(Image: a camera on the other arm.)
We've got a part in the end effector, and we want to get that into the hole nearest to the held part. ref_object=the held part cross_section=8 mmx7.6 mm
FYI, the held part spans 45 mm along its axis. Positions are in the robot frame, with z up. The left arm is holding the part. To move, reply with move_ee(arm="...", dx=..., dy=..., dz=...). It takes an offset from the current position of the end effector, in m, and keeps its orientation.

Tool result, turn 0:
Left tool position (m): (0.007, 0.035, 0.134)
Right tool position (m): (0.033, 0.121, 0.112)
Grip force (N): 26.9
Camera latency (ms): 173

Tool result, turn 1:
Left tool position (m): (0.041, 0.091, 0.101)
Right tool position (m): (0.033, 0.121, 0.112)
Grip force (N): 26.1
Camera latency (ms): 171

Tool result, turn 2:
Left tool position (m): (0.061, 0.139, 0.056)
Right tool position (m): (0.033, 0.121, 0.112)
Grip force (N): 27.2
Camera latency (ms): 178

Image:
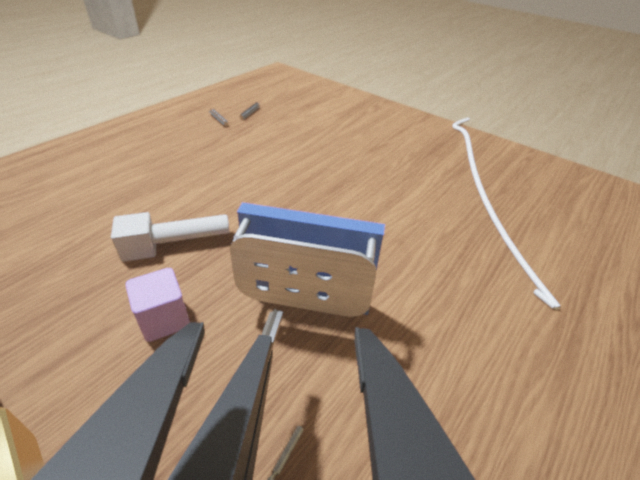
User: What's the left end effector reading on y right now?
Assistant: 0.139 m
